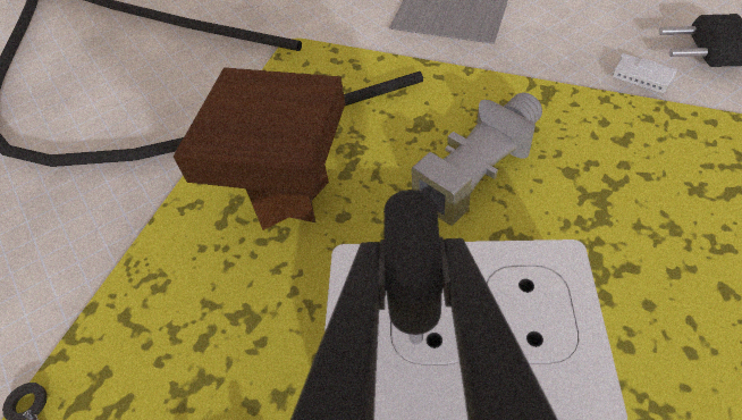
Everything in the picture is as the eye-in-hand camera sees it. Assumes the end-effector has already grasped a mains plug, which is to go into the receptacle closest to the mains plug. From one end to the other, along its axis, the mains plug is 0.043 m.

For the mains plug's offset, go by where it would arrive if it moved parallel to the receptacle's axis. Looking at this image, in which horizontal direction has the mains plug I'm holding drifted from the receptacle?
To the left.

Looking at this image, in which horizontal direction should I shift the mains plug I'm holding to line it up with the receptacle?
To the right.

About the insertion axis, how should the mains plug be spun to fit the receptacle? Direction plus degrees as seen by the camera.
CW 2°

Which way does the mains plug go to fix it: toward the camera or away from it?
Away from the camera, 1.4 mm.

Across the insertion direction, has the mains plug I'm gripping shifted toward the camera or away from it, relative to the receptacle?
It has shifted toward the camera.

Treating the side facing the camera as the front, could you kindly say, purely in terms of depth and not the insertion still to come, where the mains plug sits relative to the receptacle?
In front of it
